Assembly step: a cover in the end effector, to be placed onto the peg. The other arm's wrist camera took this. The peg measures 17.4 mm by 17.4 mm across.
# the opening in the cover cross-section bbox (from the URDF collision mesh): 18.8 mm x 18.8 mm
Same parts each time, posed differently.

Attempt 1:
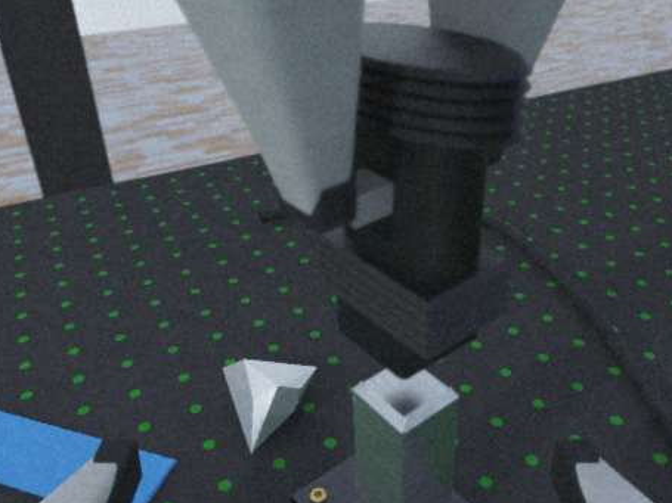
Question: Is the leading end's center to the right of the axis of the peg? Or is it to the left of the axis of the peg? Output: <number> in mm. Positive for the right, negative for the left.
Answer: 0.0
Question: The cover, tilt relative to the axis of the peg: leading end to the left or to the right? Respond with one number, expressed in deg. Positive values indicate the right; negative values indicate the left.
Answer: 0
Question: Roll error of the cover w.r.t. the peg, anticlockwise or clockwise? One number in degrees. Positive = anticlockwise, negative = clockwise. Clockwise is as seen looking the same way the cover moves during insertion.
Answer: 0
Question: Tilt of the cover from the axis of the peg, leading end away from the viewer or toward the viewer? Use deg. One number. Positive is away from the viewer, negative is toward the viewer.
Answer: 0
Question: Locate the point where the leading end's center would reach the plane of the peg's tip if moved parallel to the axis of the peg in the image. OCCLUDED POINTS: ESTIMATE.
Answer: [405, 385]
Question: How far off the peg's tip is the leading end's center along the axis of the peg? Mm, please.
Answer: 15.0 mm

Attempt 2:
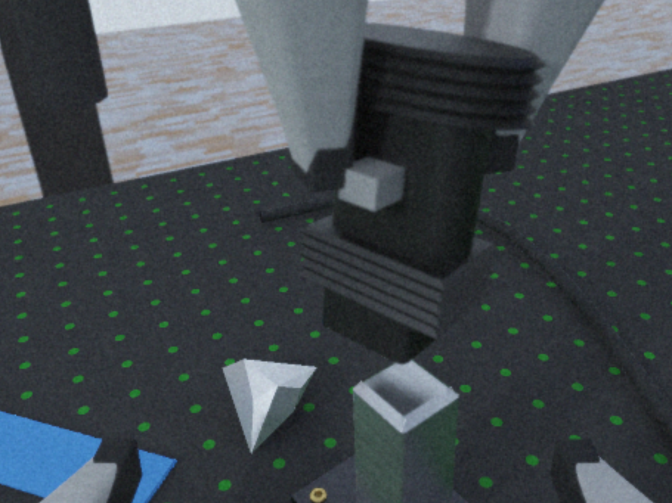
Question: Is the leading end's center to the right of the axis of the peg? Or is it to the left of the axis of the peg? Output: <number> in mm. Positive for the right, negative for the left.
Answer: -3.8
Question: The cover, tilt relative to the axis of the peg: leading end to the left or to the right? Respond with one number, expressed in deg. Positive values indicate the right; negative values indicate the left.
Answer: -5
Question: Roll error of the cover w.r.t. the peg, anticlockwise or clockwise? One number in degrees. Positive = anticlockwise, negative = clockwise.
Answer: 14
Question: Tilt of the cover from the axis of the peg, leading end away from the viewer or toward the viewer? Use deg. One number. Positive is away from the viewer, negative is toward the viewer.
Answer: -5
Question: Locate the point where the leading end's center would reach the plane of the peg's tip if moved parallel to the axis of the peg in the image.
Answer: [388, 373]
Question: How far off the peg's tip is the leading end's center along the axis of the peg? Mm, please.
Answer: 14.2 mm

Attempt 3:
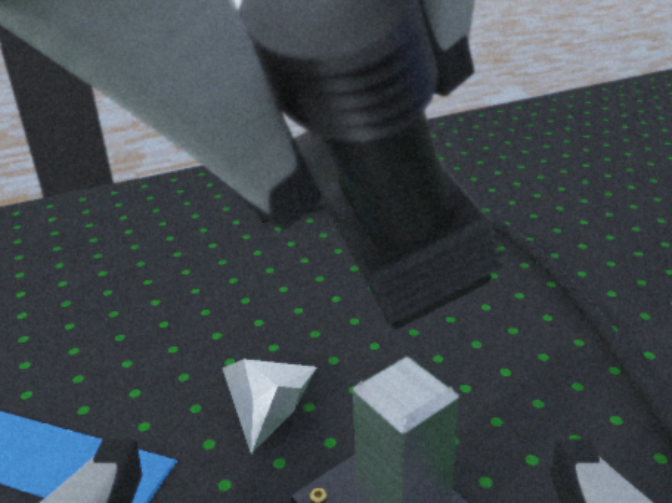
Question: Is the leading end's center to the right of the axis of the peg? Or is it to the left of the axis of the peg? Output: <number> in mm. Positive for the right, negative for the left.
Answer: 2.7
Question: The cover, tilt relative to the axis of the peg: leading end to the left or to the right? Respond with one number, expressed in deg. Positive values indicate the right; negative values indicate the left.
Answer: 15
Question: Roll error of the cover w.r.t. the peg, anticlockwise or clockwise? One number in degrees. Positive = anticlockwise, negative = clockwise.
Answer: -21
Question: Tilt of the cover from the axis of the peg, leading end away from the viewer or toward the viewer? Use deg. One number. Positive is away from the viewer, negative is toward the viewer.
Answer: 16
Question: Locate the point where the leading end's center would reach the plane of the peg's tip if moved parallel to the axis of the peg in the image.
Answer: [417, 380]
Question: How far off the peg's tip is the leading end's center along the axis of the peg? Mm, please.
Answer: 29.6 mm

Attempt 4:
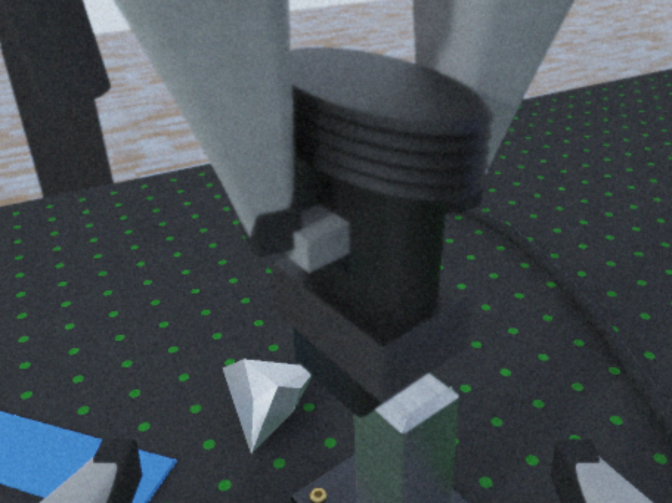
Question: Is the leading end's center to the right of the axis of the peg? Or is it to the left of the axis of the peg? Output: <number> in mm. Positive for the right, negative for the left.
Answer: -8.7
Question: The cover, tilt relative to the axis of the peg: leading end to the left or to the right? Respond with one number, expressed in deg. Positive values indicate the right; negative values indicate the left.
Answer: -2
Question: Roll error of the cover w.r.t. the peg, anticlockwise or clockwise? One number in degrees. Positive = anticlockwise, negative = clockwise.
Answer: 2
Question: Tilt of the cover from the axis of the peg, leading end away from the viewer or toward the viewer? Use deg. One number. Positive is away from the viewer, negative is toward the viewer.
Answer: 3
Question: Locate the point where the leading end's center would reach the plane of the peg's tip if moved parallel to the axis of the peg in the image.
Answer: [366, 403]
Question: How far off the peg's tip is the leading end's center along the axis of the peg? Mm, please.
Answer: 11.5 mm

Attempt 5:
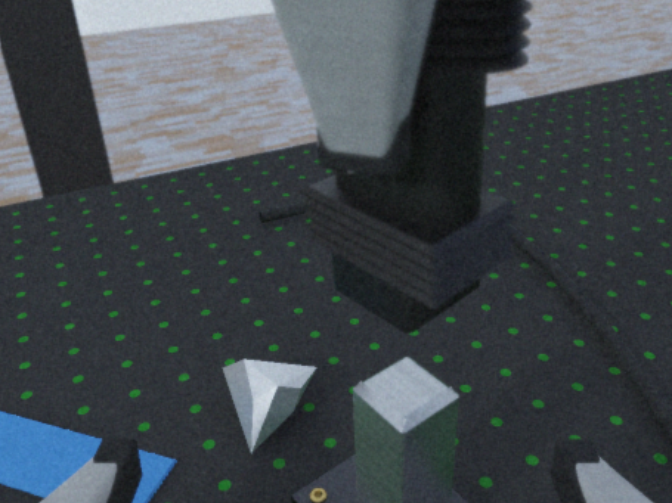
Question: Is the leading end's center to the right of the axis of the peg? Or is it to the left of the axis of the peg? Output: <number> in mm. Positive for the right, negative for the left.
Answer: -0.2
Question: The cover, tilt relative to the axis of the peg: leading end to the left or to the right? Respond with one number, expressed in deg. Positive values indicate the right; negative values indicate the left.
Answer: 2
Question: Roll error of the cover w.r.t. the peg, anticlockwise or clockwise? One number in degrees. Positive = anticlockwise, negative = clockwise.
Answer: 4
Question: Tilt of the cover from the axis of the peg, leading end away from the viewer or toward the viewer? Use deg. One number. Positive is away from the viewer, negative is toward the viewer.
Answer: 2
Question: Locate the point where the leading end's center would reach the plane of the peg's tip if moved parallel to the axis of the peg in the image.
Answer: [404, 385]
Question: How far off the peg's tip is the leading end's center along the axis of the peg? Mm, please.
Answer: 26.6 mm

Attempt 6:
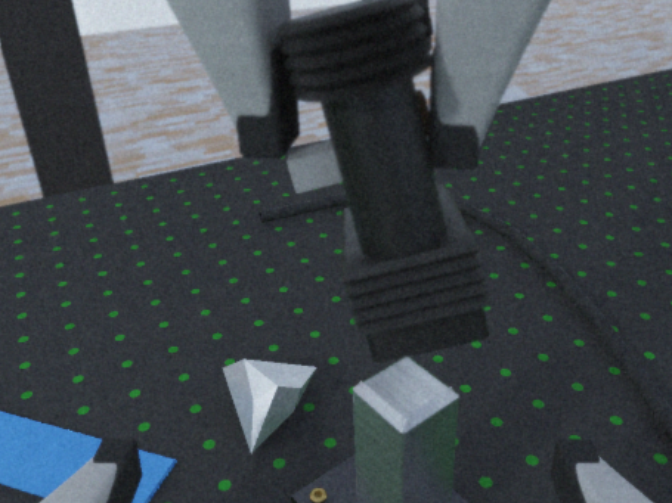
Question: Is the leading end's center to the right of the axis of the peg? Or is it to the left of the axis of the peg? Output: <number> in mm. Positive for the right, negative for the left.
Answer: 3.6
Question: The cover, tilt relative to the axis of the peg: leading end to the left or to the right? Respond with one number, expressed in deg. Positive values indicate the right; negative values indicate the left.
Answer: 14
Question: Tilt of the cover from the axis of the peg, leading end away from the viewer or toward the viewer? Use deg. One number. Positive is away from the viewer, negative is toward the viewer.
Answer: -7
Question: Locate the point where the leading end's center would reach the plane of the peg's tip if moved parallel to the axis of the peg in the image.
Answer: [421, 409]
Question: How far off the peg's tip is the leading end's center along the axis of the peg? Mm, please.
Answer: 23.1 mm
